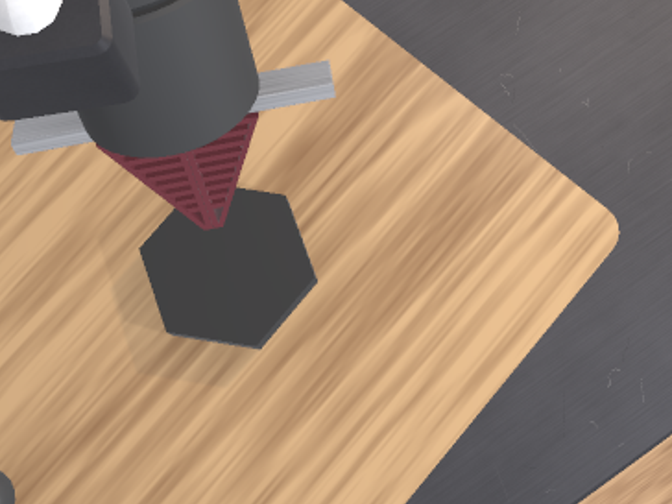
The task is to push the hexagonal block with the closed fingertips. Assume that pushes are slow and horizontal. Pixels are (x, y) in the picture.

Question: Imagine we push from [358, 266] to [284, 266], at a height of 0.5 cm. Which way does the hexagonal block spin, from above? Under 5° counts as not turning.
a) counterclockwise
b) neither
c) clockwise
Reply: b
